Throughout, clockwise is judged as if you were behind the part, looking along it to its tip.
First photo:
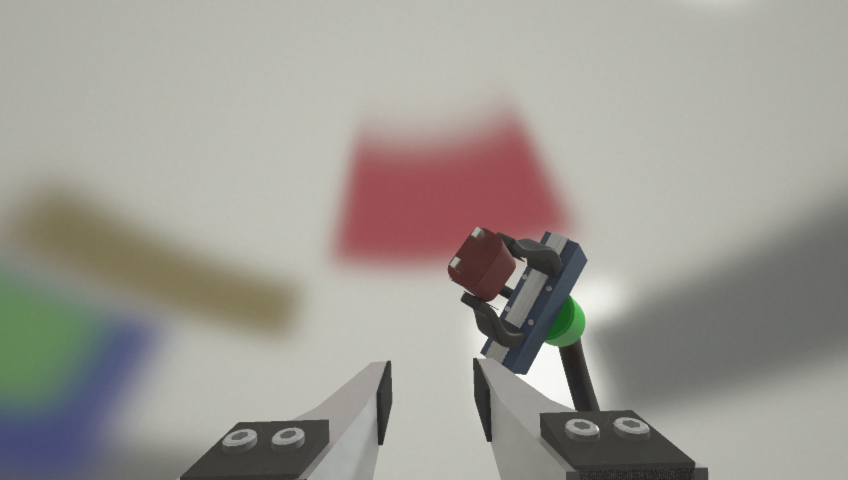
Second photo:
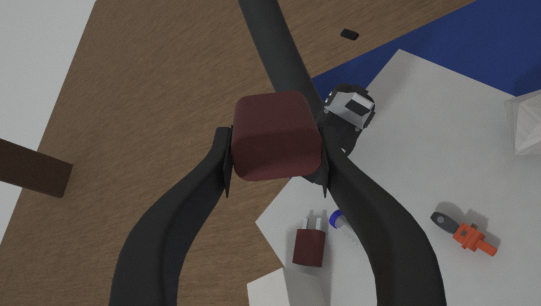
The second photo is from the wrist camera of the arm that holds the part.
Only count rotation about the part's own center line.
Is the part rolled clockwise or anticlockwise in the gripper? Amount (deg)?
anticlockwise, 5°

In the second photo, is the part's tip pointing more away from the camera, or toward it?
away

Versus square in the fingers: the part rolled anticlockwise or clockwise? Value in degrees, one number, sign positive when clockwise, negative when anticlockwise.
-5
